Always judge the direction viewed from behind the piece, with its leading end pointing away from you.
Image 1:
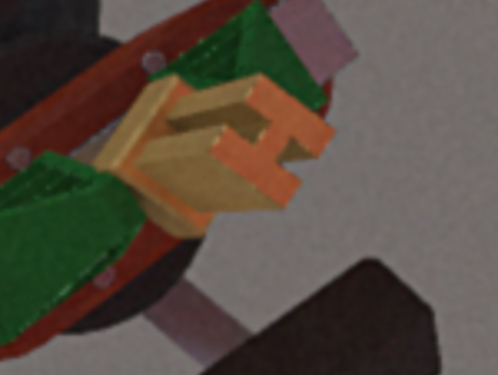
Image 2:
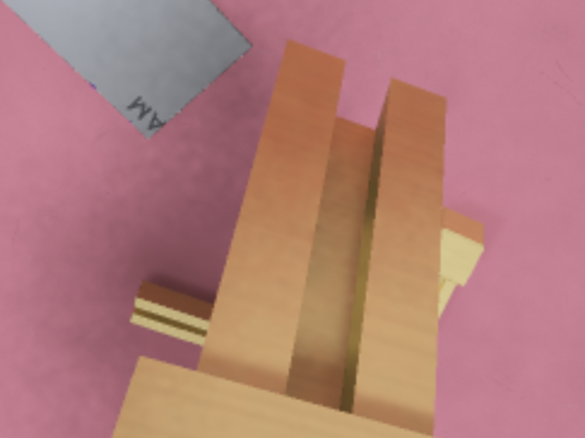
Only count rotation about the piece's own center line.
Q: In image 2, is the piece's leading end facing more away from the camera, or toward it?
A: Away
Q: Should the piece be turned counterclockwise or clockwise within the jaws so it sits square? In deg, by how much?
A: Counterclockwise, 18.7 degrees
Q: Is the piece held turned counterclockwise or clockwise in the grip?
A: Clockwise
